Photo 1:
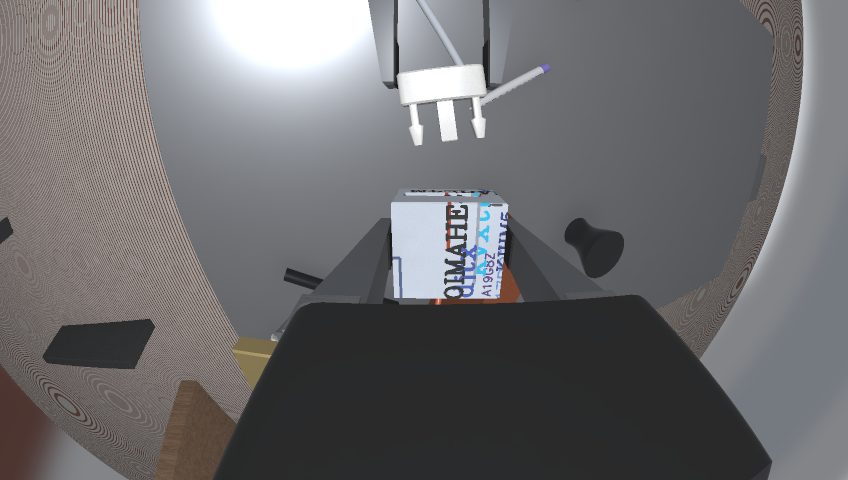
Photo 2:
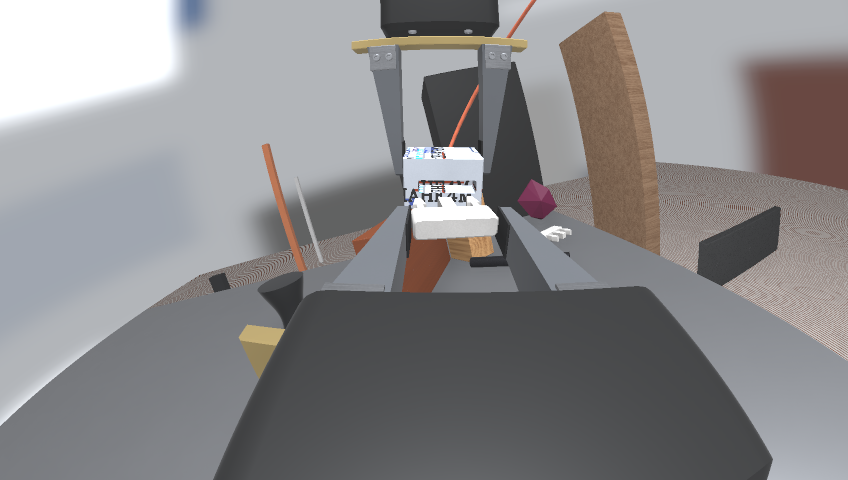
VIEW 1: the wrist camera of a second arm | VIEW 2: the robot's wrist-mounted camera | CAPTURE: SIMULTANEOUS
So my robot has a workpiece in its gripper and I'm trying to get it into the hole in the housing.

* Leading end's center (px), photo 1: [449, 141]
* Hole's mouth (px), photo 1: [442, 194]
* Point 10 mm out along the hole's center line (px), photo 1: [442, 173]
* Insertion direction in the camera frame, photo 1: [0.00, 0.94, 0.33]
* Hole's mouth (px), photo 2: [447, 186]
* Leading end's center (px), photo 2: [443, 203]
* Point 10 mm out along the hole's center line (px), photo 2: [448, 191]
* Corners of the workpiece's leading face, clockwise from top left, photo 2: [414, 197], [472, 196], [471, 208], [414, 211]
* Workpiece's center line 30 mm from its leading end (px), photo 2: [454, 223]
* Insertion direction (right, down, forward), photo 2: [0.02, -0.43, 0.90]
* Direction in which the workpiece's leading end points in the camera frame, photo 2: [-0.12, -0.43, 0.89]
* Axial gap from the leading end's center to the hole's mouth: 26.0 mm
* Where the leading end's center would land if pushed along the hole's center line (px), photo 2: [442, 190]
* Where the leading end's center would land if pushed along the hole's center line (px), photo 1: [448, 193]
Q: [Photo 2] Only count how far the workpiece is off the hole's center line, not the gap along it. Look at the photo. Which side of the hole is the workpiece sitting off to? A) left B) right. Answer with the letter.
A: A
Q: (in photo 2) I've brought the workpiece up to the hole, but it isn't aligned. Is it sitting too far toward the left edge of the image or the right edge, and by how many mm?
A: The left edge, 3.5 mm
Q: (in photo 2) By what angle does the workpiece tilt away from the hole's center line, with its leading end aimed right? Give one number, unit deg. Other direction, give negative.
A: -8
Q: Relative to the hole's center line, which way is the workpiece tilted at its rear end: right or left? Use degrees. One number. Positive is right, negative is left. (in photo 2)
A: 8
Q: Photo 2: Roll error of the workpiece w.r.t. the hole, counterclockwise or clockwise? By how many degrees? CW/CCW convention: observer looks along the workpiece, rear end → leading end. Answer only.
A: 0 degrees
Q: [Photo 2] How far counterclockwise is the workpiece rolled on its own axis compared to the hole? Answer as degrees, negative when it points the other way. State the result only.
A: 0
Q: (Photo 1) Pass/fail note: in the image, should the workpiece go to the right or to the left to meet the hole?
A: To the left
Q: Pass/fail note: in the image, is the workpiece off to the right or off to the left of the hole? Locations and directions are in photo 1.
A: Off to the right
